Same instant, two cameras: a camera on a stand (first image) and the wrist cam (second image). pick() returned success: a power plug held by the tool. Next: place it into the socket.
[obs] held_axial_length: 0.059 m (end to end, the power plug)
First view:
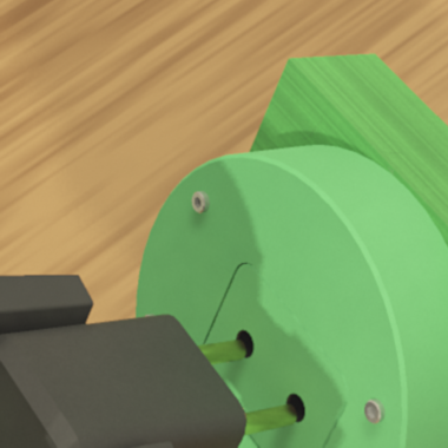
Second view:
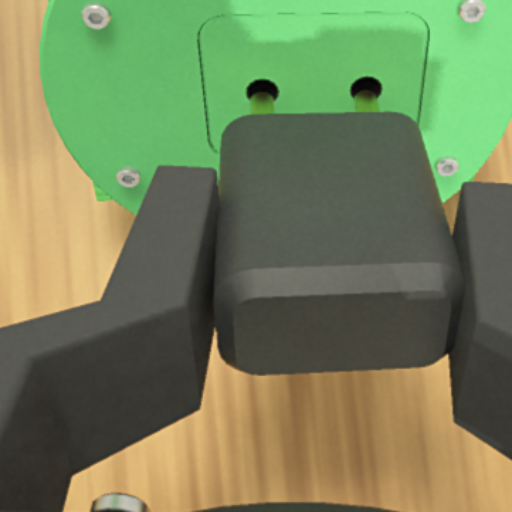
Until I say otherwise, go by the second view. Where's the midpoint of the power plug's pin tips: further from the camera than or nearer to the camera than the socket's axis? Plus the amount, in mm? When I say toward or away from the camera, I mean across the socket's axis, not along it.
Further, 1.8 mm
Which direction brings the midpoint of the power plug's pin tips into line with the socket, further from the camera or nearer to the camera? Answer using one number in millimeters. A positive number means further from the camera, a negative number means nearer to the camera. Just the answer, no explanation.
-1.8
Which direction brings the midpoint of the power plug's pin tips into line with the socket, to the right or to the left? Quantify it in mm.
Right, 0.3 mm
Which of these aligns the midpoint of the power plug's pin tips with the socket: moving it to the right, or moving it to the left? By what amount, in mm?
Right, 0.3 mm
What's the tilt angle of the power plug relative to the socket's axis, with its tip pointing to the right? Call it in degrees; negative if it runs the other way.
-1
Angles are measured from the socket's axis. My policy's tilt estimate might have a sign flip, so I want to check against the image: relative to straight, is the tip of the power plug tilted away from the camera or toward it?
The tip is tilted away from the camera.
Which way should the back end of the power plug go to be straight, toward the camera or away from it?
Away from the camera, by 6°.
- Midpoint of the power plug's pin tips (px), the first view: (265, 381)
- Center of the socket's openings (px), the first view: (269, 375)
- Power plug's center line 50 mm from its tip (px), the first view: (55, 420)
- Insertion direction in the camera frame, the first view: [0.66, -0.10, 0.75]
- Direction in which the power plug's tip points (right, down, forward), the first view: [0.61, -0.02, 0.80]
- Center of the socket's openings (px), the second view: (314, 91)
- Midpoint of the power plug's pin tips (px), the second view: (313, 100)
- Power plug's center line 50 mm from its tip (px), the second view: (336, 287)
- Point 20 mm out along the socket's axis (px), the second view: (321, 163)
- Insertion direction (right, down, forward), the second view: [-0.09, -0.70, 0.71]
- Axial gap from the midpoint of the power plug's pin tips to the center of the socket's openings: 0.3 mm
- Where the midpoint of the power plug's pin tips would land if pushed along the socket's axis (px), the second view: (313, 98)
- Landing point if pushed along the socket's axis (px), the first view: (266, 381)
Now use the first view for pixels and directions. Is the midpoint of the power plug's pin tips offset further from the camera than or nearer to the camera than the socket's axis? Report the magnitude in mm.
Further, 1.5 mm
